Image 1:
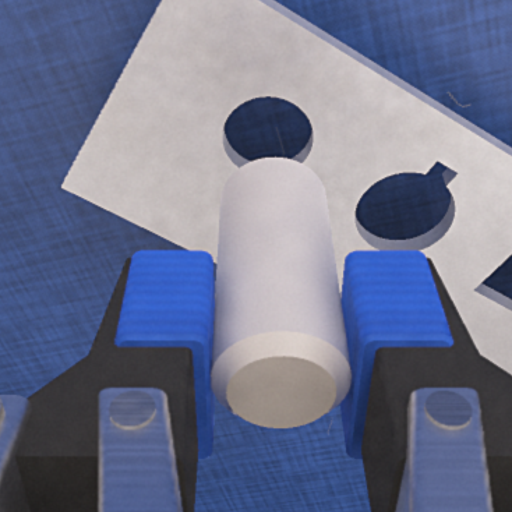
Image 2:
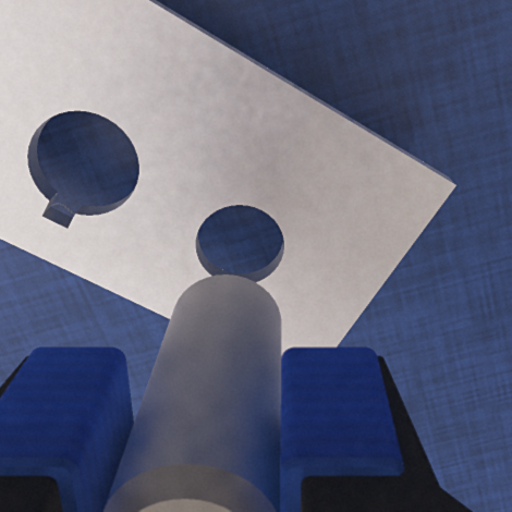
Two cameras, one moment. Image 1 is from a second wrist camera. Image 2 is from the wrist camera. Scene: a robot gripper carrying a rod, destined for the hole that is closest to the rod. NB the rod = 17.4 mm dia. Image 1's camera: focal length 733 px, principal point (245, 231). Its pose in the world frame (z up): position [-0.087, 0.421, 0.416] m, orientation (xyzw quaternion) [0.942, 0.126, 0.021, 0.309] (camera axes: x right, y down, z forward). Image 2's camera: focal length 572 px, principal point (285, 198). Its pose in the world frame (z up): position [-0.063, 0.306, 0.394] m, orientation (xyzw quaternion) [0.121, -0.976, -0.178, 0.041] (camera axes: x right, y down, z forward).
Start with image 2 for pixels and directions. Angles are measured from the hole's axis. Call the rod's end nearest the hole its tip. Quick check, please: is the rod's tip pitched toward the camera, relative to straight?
No
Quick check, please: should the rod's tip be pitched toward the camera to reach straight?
Yes
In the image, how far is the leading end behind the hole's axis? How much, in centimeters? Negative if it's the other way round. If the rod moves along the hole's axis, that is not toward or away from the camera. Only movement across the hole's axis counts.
0.2
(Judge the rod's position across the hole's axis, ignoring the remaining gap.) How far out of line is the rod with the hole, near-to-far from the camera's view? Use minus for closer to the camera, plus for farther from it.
+2 mm
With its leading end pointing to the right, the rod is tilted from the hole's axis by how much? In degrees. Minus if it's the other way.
2.0
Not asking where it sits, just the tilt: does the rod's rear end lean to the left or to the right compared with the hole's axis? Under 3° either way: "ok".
ok
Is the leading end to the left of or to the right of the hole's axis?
Left
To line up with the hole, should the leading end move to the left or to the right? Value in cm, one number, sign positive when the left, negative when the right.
-0.1
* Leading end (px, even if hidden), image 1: (273, 195)
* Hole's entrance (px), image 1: (267, 138)
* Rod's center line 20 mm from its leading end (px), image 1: (276, 274)
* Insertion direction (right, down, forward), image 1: [0.04, -0.59, 0.81]
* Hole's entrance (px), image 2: (240, 246)
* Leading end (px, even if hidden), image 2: (228, 317)
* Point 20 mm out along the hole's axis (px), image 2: (235, 298)
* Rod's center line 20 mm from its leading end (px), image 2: (214, 398)
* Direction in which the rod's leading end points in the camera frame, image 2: [-0.01, -0.33, 0.94]
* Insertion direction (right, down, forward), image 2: [-0.04, -0.36, 0.93]
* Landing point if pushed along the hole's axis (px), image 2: (234, 254)
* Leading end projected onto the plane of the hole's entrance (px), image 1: (273, 130)
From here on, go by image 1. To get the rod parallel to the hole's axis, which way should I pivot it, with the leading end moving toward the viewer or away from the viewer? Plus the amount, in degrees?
1.7° away
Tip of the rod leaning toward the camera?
Yes
